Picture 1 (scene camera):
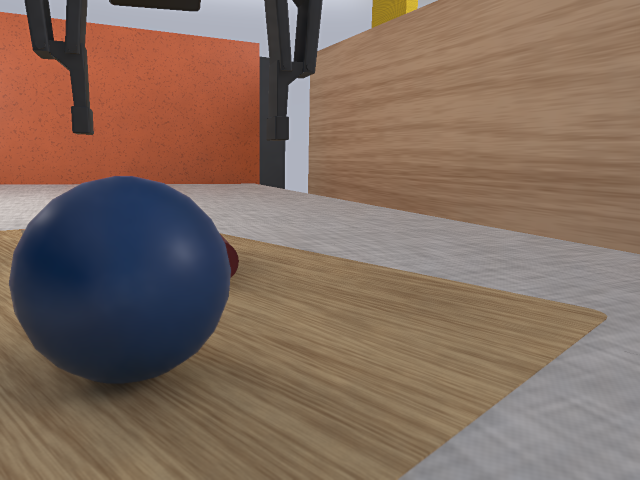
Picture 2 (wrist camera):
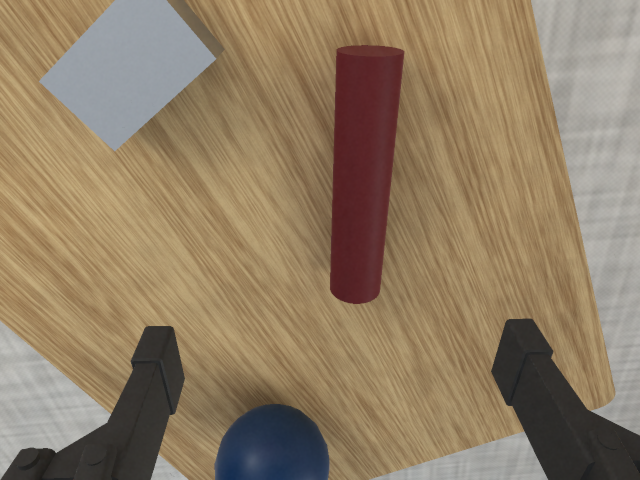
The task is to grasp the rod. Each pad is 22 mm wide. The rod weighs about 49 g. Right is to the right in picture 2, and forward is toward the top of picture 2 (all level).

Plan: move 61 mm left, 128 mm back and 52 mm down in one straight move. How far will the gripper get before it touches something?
About 138 mm

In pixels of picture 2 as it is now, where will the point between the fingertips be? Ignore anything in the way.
(221, 447)

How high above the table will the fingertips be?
32 mm

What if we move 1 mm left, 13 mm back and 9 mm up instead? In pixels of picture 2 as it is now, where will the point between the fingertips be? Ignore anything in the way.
(339, 399)

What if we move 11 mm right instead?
(373, 349)
